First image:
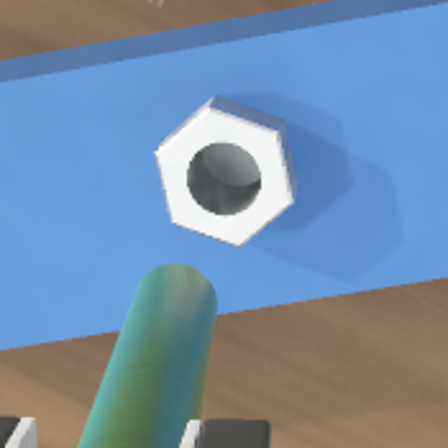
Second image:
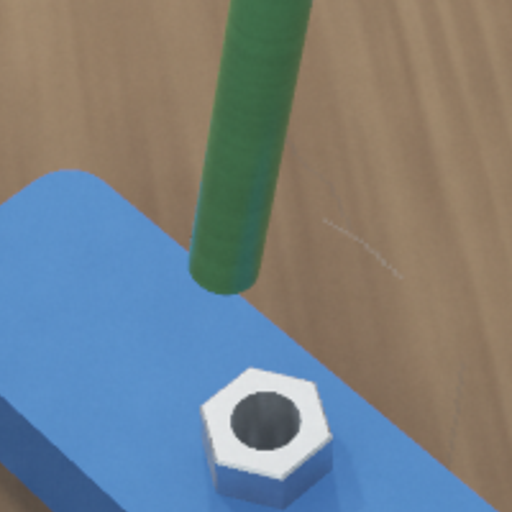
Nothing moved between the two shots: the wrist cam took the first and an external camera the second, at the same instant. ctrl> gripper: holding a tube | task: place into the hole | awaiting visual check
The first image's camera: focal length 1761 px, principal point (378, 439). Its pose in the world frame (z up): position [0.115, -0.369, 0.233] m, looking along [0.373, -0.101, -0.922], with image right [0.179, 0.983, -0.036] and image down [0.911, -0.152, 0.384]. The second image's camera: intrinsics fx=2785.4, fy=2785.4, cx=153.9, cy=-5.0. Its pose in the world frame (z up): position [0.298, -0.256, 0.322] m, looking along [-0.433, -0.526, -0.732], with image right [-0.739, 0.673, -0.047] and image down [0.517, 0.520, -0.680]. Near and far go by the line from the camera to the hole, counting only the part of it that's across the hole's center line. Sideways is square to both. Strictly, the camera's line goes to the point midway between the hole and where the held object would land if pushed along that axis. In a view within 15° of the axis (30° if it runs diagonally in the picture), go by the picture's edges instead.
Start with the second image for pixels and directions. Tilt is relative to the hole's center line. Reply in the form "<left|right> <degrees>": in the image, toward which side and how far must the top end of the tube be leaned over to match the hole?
left 8
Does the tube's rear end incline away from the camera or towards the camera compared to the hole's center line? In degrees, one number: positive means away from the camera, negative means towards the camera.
-1
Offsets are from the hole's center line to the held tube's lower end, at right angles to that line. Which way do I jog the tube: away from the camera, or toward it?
away
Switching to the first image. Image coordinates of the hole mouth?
(224, 179)
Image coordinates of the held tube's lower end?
(175, 304)
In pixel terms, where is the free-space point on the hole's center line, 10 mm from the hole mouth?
(213, 200)
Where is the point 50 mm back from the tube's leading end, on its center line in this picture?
(139, 445)
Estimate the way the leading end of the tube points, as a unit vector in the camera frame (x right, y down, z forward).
[-0.05, -0.29, 0.96]
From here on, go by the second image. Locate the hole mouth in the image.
(265, 420)
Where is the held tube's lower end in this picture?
(223, 265)
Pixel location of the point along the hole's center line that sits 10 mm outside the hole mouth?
(264, 375)
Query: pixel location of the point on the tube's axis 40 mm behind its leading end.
(263, 44)
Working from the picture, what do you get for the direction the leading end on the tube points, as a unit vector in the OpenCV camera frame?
[-0.09, 0.66, 0.74]
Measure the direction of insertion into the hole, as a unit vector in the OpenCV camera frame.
[0.05, 0.68, 0.73]
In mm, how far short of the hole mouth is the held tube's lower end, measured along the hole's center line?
35 mm
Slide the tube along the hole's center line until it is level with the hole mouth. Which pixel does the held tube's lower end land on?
(231, 431)
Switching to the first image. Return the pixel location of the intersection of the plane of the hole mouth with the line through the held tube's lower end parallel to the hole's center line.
(216, 215)
